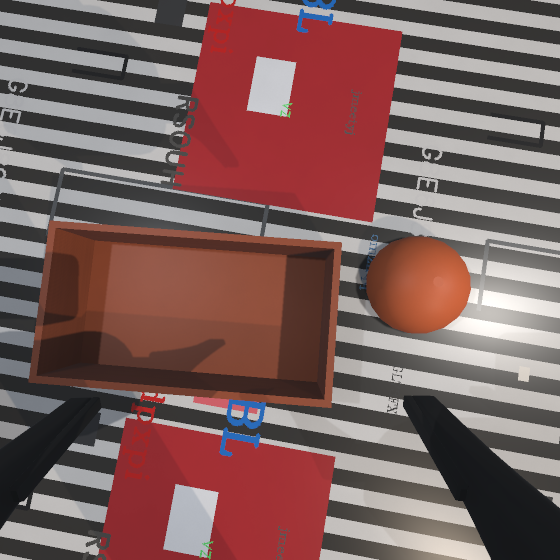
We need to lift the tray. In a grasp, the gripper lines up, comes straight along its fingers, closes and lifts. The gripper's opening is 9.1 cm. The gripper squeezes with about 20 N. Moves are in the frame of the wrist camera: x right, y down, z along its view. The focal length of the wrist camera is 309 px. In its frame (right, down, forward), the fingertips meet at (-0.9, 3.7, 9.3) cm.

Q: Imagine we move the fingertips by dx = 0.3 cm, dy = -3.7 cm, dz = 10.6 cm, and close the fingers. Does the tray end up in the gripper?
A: Yes
